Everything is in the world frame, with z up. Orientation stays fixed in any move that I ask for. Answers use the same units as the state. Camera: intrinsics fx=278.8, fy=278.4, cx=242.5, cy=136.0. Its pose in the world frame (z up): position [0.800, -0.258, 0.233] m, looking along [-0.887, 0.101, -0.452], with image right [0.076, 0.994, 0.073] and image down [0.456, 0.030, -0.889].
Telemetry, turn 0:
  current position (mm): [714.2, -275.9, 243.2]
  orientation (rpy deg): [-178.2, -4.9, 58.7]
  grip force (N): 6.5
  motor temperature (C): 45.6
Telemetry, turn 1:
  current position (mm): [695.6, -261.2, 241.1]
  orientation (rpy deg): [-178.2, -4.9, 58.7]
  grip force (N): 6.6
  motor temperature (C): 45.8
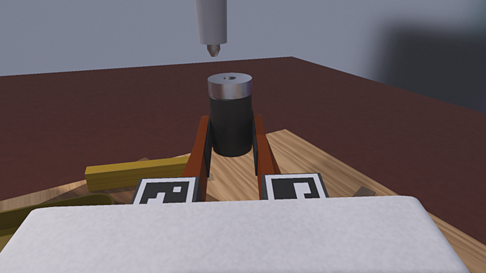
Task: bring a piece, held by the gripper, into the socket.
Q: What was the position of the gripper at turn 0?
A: [714.2, -275.9, 243.2]
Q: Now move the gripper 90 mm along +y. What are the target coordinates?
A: [695.6, -171.2, 241.1]
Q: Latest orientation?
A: [-178.2, -4.9, 58.7]
